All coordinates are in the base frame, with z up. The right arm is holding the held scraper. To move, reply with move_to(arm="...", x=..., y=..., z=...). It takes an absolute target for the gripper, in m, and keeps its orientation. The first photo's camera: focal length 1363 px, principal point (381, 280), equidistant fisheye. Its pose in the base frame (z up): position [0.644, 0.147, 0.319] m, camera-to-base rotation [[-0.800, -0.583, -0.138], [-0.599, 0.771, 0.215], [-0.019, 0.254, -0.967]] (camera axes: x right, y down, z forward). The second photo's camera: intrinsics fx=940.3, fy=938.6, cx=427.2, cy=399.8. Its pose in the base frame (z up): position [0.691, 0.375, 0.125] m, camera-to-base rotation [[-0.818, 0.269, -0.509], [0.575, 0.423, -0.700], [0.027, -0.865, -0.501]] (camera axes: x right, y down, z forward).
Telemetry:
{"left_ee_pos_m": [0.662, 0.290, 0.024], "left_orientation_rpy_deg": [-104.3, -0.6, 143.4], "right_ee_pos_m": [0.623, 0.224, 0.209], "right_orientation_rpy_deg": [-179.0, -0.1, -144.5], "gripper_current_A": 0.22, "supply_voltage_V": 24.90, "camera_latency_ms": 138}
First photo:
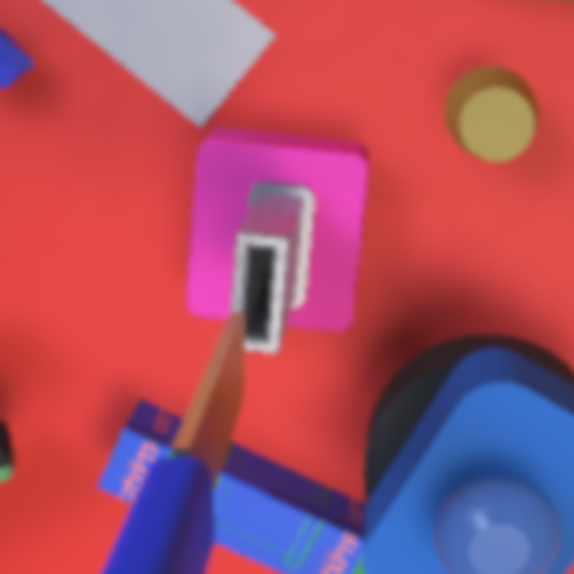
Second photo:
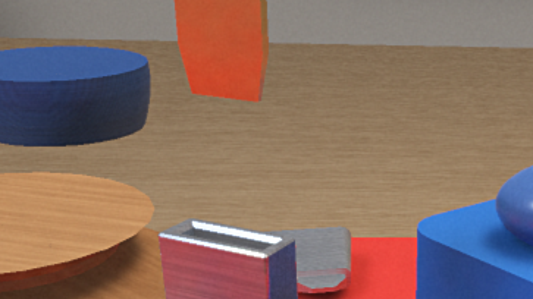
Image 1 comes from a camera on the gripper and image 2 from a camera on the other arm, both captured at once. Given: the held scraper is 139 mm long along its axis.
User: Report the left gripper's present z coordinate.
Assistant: 0.024 m
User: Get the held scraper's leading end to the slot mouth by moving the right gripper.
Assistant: move_to(arm="right", x=0.624, y=0.222, z=0.184)
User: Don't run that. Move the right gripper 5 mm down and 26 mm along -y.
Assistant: move_to(arm="right", x=0.623, y=0.198, z=0.204)
